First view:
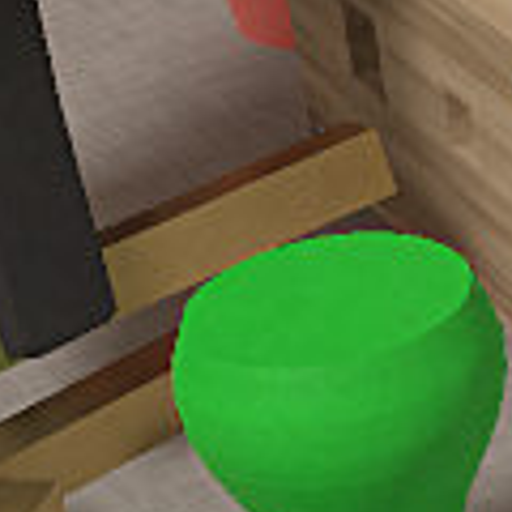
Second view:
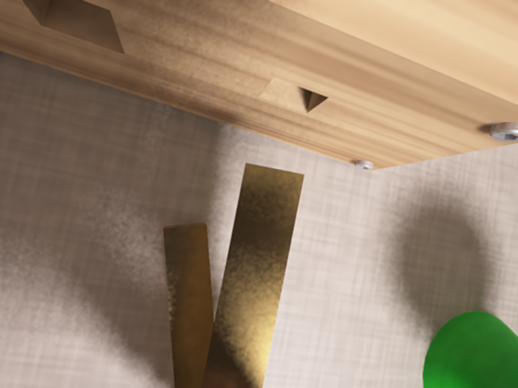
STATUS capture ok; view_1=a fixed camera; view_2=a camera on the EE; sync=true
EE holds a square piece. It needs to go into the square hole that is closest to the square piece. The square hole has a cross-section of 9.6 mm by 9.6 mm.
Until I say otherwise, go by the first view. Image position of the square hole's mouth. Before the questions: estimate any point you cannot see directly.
(461, 127)

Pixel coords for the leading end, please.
(372, 155)

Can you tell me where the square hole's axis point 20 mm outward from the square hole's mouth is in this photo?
(326, 169)

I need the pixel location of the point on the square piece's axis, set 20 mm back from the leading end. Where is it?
(242, 214)

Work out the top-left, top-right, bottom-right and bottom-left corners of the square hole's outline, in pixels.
(442, 84), (470, 106), (480, 170), (452, 147)

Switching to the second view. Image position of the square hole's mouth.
(291, 97)

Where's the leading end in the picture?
(273, 170)

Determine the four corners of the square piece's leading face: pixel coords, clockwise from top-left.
(245, 162), (304, 174), (296, 176), (246, 167)

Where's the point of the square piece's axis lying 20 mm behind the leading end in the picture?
(250, 286)

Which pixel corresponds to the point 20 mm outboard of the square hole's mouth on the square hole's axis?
(263, 209)

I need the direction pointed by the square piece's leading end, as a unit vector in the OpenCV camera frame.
[0.19, -0.98, 0.00]

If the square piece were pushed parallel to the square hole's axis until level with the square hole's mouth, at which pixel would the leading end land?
(291, 97)

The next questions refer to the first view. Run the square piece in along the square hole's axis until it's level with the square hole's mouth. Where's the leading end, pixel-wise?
(461, 128)

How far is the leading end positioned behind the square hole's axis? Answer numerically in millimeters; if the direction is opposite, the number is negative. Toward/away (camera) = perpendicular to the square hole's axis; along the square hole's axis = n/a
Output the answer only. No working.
0

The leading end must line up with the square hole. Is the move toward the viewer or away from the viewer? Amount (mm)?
0 mm

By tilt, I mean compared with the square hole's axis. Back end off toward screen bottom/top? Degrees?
Toward screen bottom, 6°

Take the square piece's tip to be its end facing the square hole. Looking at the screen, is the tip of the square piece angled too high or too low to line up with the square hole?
Too high

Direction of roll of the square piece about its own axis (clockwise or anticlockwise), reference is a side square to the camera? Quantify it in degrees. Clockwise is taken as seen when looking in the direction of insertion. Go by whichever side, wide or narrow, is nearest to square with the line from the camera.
Can't tell exactly from this view: somewhere between 34° clockwise and 4° clockwise. A closer look or another angle would help.

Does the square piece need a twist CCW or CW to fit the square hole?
It needs an 11° twist CW.

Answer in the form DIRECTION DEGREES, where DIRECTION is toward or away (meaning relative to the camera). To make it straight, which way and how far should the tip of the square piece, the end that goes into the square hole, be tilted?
toward 2

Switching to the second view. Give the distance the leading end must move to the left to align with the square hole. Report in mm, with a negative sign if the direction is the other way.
0
